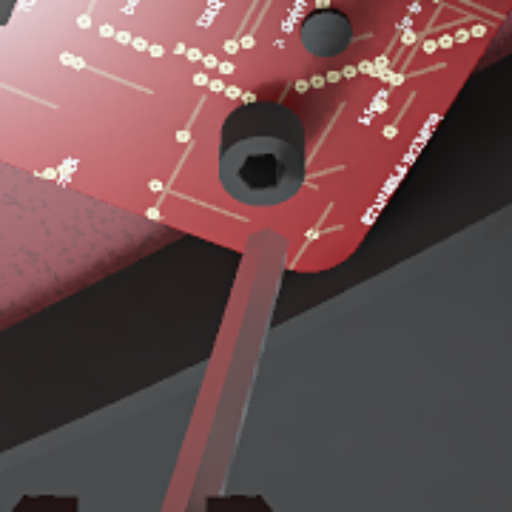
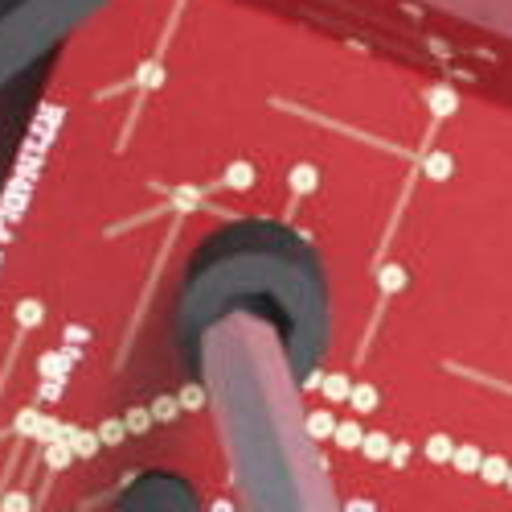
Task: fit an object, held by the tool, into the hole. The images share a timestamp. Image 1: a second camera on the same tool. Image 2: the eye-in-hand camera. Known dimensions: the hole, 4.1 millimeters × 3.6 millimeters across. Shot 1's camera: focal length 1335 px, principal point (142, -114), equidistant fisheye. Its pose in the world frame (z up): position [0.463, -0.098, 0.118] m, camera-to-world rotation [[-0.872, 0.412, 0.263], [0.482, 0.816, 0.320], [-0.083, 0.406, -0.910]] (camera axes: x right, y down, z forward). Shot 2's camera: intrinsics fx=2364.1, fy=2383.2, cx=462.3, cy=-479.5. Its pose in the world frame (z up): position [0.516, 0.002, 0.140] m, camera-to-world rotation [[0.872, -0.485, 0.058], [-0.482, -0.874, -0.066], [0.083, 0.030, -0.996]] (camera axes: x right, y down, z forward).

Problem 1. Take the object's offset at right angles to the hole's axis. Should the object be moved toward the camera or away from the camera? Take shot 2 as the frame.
away from the camera
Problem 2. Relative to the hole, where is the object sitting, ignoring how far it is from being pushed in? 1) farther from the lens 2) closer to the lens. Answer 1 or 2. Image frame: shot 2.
2
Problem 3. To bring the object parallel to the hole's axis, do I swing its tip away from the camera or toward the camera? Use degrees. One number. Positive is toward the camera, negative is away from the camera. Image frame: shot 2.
-4
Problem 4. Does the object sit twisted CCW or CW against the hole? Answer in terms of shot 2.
It sits twisted 23° CCW.
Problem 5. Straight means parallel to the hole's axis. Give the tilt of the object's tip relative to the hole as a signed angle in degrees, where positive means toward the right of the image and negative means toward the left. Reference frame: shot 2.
-9°
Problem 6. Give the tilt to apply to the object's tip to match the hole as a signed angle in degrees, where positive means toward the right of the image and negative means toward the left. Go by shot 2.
+9°
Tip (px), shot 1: (268, 245)
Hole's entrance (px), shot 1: (262, 172)
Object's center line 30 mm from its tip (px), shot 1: (195, 494)
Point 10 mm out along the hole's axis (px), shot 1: (261, 244)
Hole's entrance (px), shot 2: (253, 330)
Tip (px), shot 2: (237, 347)
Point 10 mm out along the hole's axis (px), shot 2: (251, 411)
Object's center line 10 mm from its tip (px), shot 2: (270, 452)
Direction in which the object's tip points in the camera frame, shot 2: [-0.24, -0.11, 0.97]
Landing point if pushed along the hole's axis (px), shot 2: (239, 290)
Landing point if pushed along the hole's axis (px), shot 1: (268, 190)
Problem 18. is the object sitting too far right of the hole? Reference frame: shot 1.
yes
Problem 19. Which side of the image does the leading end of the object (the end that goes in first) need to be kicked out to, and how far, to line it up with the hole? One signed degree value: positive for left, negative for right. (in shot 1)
9°
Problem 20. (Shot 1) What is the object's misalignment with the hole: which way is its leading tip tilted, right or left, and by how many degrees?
Right, 9 degrees
